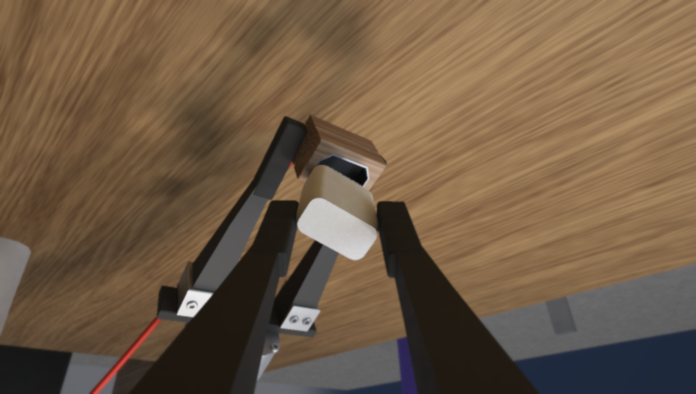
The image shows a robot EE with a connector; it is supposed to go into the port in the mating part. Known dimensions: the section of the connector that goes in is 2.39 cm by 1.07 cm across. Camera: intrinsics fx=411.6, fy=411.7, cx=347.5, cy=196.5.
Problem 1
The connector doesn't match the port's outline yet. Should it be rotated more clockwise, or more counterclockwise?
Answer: It should be rotated more counterclockwise.
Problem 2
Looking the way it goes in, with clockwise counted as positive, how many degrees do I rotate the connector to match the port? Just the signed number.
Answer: -3
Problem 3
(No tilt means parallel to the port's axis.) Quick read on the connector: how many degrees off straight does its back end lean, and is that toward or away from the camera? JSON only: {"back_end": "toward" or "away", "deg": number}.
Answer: {"back_end": "toward", "deg": 21}
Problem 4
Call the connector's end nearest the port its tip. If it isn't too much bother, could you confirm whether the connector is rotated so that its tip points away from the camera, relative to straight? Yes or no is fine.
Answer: Yes
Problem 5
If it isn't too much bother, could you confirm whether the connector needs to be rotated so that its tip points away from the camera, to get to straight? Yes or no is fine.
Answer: No
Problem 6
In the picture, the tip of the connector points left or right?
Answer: right
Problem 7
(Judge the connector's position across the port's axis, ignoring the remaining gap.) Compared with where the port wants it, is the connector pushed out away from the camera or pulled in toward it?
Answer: Pushed out
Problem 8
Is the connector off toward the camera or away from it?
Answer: away
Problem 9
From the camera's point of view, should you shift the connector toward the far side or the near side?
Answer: The near side
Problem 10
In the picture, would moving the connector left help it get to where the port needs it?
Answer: No
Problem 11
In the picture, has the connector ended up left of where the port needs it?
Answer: Yes
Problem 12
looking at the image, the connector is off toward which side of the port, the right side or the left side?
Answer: the left side
